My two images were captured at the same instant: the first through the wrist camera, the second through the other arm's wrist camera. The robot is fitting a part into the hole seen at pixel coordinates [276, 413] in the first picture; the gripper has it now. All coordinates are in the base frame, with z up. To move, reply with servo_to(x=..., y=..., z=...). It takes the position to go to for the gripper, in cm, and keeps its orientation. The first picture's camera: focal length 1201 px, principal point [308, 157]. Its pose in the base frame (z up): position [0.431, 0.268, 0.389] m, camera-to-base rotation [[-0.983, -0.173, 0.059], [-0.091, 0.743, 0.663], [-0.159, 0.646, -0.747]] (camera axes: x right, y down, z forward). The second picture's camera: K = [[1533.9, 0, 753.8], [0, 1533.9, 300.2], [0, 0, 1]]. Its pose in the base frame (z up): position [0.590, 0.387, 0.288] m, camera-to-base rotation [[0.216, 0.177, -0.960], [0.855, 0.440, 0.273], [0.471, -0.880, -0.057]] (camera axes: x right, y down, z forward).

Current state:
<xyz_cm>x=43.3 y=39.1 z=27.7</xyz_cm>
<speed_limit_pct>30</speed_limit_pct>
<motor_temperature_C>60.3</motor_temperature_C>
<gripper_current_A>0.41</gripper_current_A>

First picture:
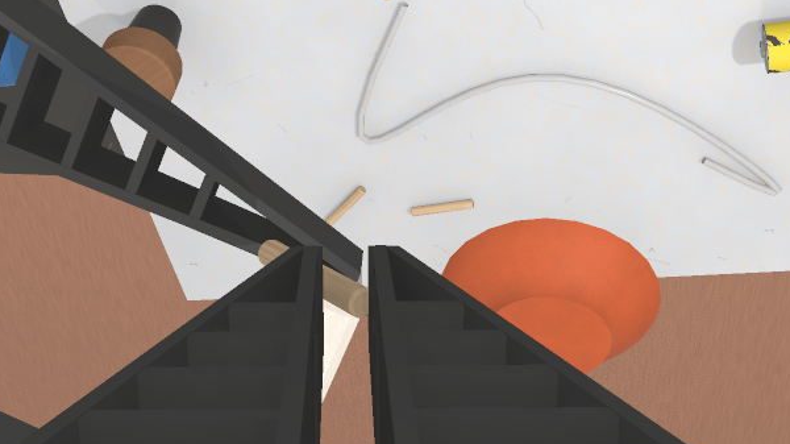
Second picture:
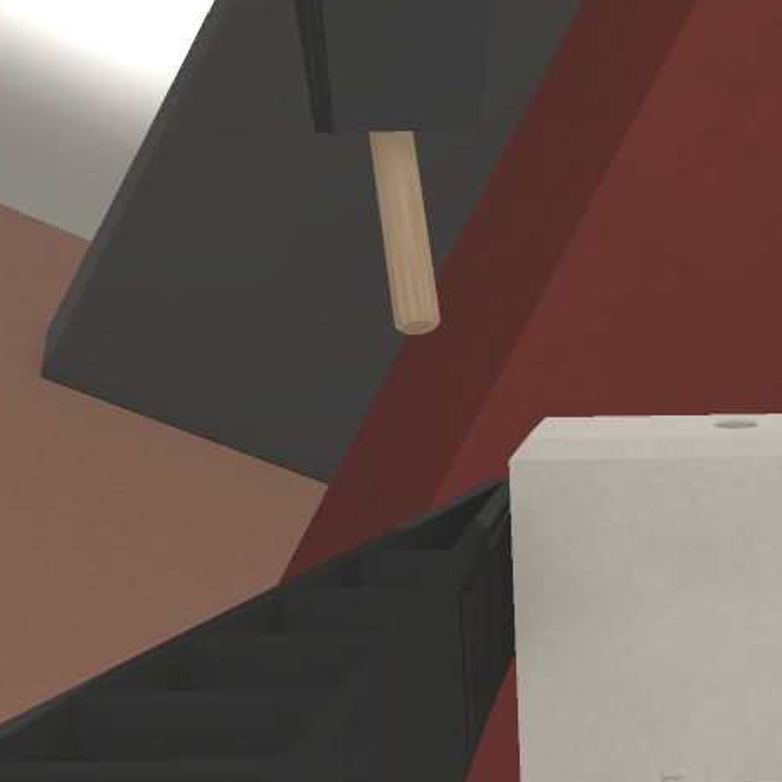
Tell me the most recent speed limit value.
30%

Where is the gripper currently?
x=43.3 y=39.1 z=27.7

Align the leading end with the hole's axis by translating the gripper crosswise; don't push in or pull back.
servo_to(x=42.8, y=41.9, z=29.2)
